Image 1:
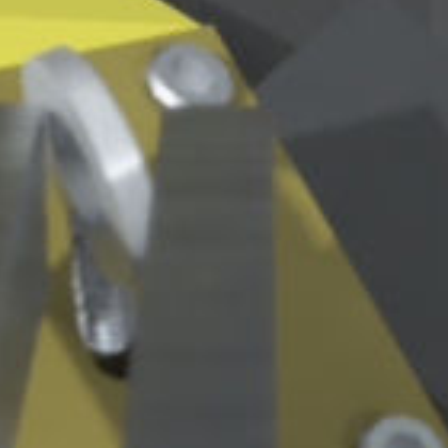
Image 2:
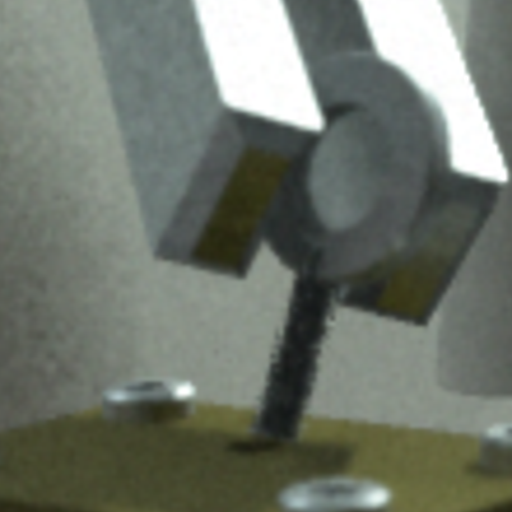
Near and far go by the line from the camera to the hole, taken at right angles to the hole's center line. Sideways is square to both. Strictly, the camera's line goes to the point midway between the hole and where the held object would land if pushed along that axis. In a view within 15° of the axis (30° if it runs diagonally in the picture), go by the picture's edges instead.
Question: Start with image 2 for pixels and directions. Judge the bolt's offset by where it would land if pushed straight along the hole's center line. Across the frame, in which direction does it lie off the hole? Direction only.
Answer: right
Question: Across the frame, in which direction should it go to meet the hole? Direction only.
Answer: left
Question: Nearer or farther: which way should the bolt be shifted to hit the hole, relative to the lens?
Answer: Farther
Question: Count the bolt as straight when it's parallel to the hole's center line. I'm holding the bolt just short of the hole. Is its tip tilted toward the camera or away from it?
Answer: Toward the camera.
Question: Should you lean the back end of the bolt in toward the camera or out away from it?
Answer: toward
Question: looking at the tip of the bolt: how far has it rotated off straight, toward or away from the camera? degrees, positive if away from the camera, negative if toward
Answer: -7°
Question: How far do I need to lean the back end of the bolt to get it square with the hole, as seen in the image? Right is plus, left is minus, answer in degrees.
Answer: -18°
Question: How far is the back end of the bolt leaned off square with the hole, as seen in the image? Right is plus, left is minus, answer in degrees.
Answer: 18°
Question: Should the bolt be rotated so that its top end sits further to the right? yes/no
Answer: no
